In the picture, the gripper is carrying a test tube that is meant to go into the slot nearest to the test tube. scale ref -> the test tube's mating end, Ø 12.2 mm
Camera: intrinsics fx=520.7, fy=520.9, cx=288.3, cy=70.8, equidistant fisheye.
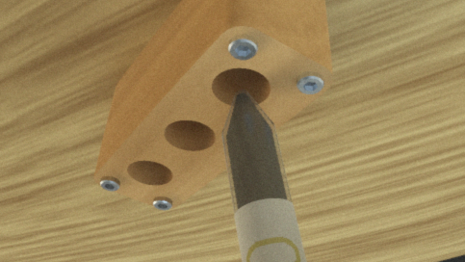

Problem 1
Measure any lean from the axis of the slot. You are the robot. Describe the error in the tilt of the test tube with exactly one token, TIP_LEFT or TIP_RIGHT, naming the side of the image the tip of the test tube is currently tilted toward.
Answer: TIP_LEFT
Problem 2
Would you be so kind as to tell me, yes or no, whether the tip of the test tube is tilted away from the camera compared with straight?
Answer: No
